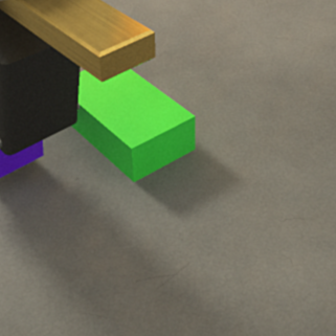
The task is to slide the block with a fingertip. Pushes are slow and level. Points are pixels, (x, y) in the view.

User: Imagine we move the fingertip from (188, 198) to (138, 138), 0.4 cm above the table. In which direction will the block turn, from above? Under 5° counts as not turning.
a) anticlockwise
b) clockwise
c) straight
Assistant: c
